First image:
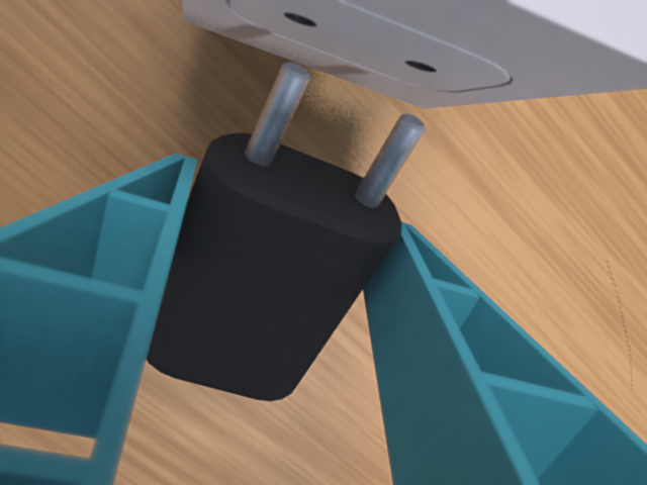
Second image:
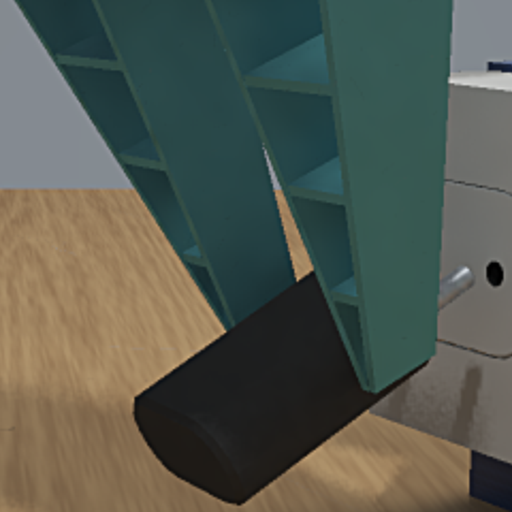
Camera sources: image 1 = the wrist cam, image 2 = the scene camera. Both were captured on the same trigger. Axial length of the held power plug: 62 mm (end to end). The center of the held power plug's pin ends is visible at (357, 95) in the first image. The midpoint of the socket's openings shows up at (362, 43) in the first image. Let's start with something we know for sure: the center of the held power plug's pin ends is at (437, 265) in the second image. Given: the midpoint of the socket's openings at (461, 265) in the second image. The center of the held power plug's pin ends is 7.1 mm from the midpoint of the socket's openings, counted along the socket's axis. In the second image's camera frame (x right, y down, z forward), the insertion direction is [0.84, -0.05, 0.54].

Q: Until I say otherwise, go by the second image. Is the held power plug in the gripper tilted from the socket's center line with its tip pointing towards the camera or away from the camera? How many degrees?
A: Towards, 10.7 degrees

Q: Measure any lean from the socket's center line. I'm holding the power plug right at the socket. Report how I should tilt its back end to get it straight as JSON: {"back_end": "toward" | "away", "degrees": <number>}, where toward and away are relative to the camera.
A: {"back_end": "toward", "degrees": 10.7}

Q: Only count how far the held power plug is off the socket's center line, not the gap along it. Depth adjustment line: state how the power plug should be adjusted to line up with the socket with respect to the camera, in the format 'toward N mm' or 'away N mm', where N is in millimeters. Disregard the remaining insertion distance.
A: away 1.6 mm

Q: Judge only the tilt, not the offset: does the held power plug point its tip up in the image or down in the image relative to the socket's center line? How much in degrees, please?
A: Up, 27.3 degrees

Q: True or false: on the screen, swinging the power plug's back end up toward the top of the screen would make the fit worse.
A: False
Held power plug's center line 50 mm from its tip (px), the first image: (240, 318)
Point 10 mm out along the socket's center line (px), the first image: (341, 111)
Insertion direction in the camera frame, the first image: [0.30, -0.95, -0.13]
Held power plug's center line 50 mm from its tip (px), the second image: (234, 415)
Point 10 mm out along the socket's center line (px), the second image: (420, 269)
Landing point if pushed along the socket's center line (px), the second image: (466, 262)
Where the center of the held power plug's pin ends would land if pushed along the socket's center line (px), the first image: (373, 46)

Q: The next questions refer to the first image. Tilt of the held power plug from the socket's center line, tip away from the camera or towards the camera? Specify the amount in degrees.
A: Towards, 27.6 degrees

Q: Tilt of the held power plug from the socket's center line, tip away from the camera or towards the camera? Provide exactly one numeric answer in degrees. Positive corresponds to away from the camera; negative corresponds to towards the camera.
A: -27.6

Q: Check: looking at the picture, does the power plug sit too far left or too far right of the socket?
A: Too far right

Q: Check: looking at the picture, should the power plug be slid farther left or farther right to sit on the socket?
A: Farther left
